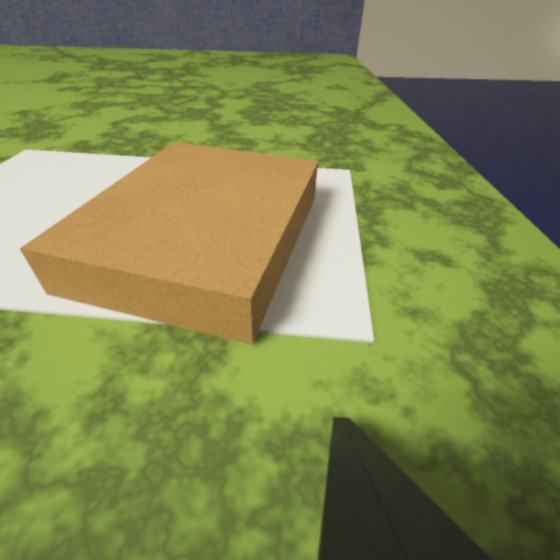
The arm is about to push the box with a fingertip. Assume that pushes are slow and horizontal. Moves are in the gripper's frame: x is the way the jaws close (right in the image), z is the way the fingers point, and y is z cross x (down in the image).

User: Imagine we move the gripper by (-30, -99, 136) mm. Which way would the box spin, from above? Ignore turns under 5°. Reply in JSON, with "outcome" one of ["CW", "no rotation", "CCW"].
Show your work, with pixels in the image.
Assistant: The push goes from (340, 424) to (277, 200).
In the image, it goes mostly up.
The center of mass is at (203, 217). Projected to the push's height, it's at (204, 225).
The push's line passes right of the center of mass.
Pushing up, right of the center of mass, turns it counterclockwise.
Answer: {"outcome": "CCW"}
